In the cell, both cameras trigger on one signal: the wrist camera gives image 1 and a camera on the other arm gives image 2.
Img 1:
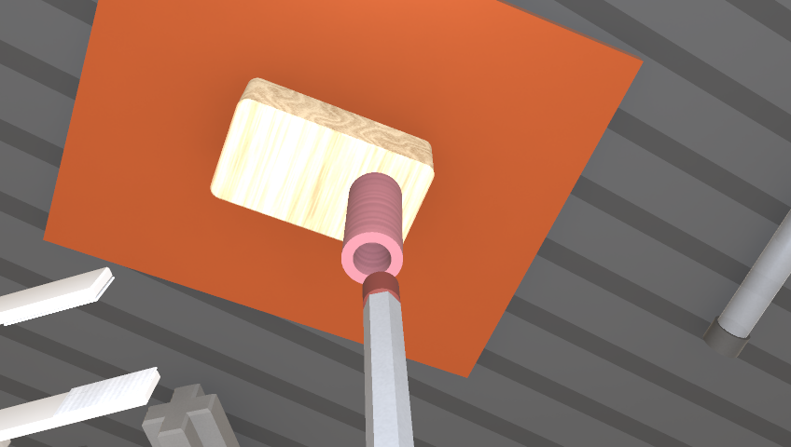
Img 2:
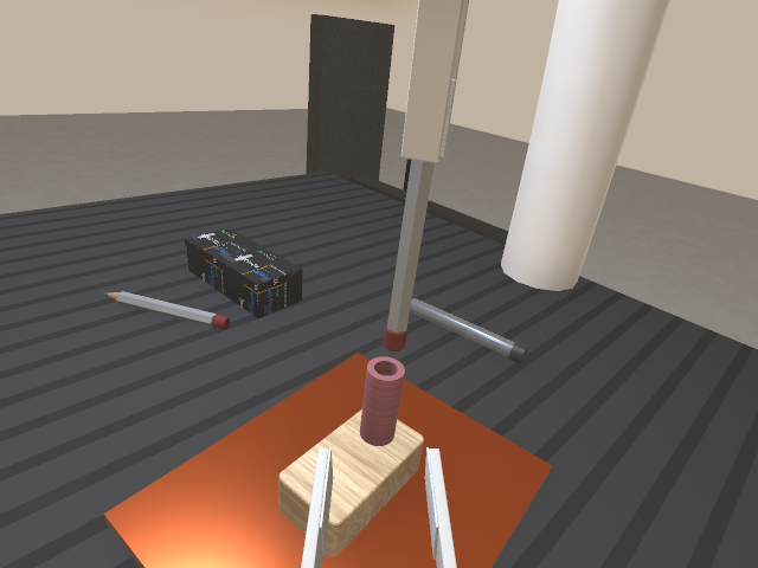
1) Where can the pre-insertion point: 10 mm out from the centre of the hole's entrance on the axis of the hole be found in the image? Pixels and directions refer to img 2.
(388, 350)
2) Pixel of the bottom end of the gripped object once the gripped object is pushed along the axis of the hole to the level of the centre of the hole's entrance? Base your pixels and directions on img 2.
(391, 366)
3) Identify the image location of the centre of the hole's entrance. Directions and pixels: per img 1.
(372, 259)
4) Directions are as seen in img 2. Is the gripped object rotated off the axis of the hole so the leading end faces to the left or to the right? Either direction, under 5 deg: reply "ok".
ok
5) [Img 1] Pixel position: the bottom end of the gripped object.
(380, 285)
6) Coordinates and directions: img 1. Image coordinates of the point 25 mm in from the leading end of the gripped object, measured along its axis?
(383, 339)
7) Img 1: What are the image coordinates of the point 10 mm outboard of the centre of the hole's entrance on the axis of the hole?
(371, 277)
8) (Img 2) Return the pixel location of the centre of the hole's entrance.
(386, 368)
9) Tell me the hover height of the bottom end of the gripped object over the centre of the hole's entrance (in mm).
11.1
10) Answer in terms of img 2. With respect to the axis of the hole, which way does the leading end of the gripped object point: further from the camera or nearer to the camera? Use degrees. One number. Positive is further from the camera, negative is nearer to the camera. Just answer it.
-2.6
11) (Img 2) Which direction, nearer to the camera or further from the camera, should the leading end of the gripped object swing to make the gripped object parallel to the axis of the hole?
further
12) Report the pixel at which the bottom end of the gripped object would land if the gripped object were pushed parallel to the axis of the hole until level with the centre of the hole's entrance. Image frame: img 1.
(381, 264)
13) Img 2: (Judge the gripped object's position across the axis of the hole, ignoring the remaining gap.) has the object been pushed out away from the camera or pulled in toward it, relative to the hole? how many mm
pushed out away from the camera, 2.2 mm
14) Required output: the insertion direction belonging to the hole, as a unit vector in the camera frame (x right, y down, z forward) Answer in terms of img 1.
[0.00, -0.47, 0.89]
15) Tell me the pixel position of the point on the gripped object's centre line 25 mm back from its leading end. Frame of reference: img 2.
(401, 298)
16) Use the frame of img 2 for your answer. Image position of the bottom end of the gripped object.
(393, 346)
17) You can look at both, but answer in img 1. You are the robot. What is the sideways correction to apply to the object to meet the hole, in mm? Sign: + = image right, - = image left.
-2.7 mm
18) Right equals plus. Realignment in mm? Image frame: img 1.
-2.7 mm
